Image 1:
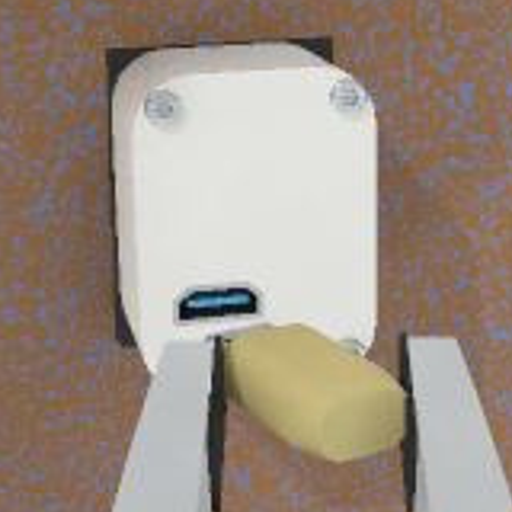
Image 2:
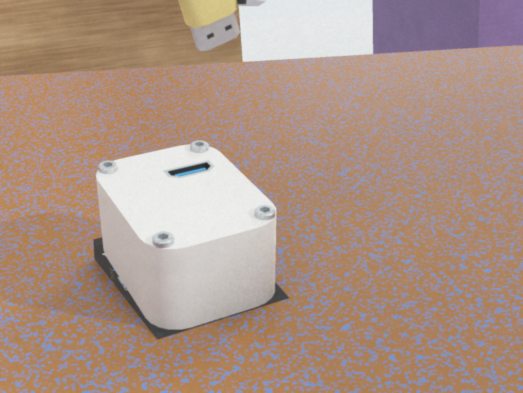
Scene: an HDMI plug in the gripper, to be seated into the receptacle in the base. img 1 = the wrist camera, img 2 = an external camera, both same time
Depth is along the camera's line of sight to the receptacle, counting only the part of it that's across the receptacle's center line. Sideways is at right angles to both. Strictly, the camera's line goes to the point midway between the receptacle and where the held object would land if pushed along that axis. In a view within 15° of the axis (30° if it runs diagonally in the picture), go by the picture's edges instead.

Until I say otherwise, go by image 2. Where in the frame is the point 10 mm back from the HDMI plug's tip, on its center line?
x=211, y=12

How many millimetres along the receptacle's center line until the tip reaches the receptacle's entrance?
48.2 mm

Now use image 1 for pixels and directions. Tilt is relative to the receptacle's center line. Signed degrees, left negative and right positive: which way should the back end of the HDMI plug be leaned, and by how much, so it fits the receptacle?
-14.0°

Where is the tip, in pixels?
x=237, y=341

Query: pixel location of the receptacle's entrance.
x=218, y=303

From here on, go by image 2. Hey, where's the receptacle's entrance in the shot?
x=190, y=170

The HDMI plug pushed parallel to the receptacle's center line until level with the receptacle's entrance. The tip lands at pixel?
x=222, y=180

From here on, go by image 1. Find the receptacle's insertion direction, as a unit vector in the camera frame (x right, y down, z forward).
[-0.29, -0.21, 0.93]

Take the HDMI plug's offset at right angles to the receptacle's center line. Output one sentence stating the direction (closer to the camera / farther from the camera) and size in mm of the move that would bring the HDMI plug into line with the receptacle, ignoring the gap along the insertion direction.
Move it 13.3 mm farther from the camera.

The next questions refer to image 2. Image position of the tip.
x=219, y=41

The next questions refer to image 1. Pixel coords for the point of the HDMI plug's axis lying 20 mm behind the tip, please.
x=307, y=387

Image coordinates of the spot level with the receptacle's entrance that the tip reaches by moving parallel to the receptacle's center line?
x=180, y=246

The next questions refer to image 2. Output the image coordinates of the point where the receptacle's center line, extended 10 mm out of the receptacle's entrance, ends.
x=189, y=143
